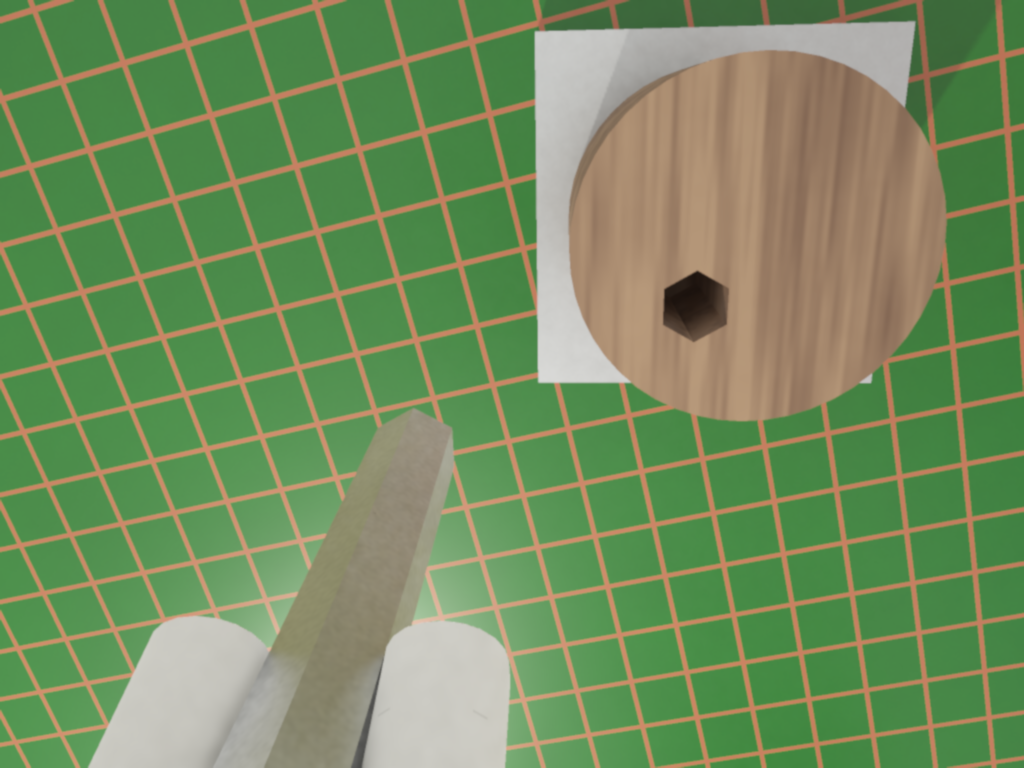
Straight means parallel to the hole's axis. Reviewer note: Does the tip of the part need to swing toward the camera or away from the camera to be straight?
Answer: The tip needs to swing 4.4° away from the camera.
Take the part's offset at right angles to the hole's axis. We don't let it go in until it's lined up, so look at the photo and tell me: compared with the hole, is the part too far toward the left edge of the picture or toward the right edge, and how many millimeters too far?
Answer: Toward the left edge, 48.2 mm
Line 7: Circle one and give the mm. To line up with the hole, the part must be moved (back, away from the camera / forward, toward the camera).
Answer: Forward, toward the camera, 12.6 mm
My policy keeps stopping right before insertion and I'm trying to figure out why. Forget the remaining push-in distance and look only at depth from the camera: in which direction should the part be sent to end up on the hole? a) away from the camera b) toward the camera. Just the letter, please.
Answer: b
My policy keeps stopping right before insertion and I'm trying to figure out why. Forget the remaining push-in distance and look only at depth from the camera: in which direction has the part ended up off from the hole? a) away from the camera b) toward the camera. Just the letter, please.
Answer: a
